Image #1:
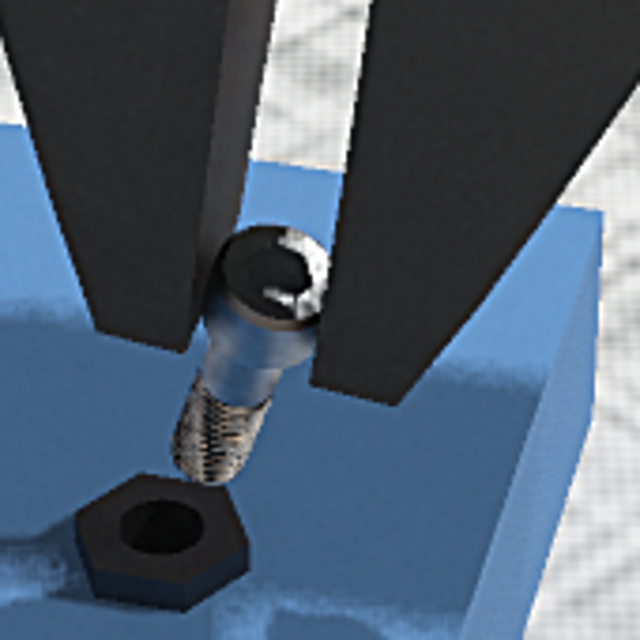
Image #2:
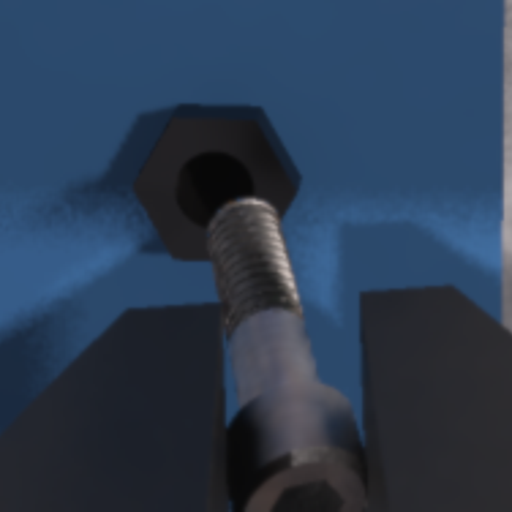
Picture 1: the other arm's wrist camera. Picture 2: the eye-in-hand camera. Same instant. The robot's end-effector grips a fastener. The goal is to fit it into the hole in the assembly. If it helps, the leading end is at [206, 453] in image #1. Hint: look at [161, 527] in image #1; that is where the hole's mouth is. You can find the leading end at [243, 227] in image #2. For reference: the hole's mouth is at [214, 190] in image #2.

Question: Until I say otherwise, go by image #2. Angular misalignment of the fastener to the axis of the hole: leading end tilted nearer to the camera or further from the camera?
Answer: Nearer
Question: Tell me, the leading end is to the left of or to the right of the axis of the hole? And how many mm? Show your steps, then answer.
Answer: Leading end at [243, 227], hole at [214, 190]
Gap along the axis ≈ 7.5 mm
Pushed straight in, it lands at [256, 184]
Its miss has a component of 37.4 px to the right
Scale that way ≈ 11.77 px/mm
Offset = 37.4 / 11.77 = 3.2 mm
Final answer: Right, 3.2 mm
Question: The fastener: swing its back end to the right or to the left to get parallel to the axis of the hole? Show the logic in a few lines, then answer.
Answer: Leading end at [243, 227]
20 mm back along its center line: [289, 441]
If it were straight, that would be at [198, 373]
The difference has a component of 109.9 px to the right
At about 14.85 px/mm, that's 109.9 / 14.85 = 7.4 mm
Its back end leans asin(7.4 / 20) = 22° that way, so its leading end points to the left
Final answer: Left
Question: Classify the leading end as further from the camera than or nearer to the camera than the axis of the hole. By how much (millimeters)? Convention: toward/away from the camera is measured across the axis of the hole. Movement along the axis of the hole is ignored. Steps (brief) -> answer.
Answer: Image #2: leading end at [243, 227], hole at [214, 190]
Image #1: leading end at [206, 453], hole at [161, 527]
Let g be the gap along the axis, d the offset away from image #2's camera, and s the offset to the right in image #2
s ≈ 3.2 mm
In image #2 it looks 1.8 mm out along the axis: 0.45 g + 0.89 d - 0.02 s = 1.8
In image #1 it looks 5.5 mm out along the axis: 0.78 g - 0.51 d - 0.36 s = 5.5
Solving: g = 7.4 mm, d = -1.7 mm
Final answer: Nearer, 1.7 mm
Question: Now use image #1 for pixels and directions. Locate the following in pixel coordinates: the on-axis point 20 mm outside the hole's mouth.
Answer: [157, 318]
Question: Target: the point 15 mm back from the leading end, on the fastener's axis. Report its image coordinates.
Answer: [248, 349]
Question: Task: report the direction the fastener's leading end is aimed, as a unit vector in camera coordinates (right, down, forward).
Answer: [-0.21, 0.60, 0.78]
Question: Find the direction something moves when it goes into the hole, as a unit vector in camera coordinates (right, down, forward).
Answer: [0.01, 0.85, 0.53]
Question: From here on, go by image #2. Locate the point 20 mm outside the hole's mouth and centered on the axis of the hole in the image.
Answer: [167, 320]
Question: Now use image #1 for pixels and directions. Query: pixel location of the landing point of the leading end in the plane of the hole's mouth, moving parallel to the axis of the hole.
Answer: [207, 529]
